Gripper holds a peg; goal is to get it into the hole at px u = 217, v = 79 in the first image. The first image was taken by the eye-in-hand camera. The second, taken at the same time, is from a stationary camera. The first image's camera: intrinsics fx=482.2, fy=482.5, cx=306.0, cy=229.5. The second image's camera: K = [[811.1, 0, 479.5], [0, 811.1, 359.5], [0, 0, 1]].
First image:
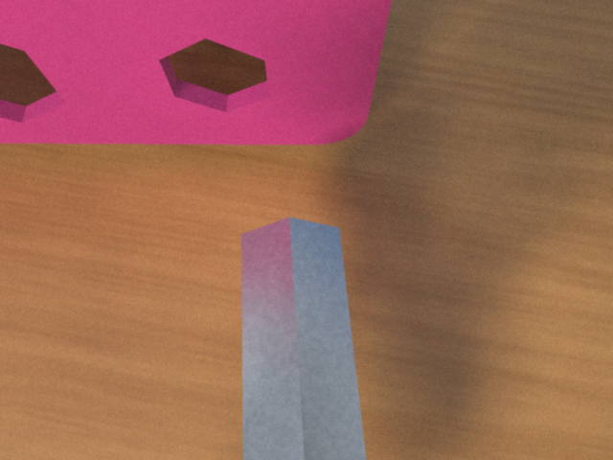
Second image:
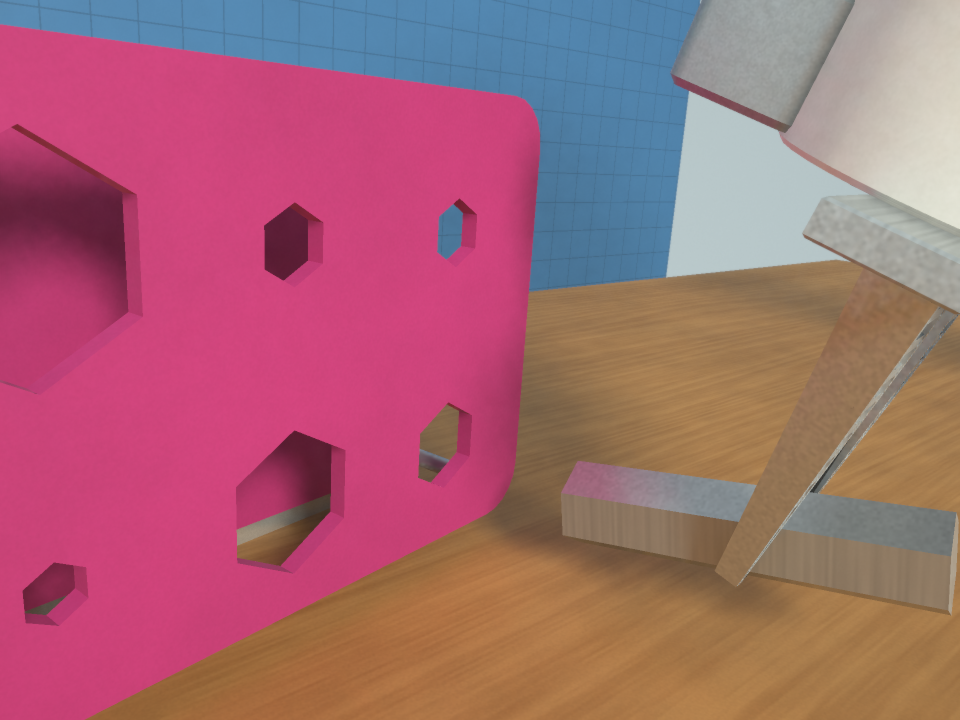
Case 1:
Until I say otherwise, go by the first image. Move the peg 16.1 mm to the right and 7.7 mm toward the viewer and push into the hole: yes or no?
No. That move goes the wrong way. Swing the peg's tail end 3 degrees to the left and 9 degrees away from the viewer, pivoting on its tip. Shift the peg 16.1 mm to the left and 7.7 mm toward the viewer. Then push it straight in.
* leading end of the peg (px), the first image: (291, 243)
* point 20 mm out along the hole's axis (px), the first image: (209, 170)
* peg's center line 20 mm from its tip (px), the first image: (297, 345)
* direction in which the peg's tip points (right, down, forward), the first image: [-0.07, -0.88, 0.47]
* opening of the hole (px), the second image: (446, 445)
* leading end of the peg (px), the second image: (579, 501)
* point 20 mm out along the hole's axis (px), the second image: (510, 468)
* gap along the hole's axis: 30.9 mm
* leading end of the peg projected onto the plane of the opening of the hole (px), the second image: (480, 465)
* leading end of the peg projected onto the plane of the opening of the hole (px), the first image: (294, 108)

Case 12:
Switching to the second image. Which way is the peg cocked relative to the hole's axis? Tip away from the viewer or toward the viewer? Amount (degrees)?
0 degrees
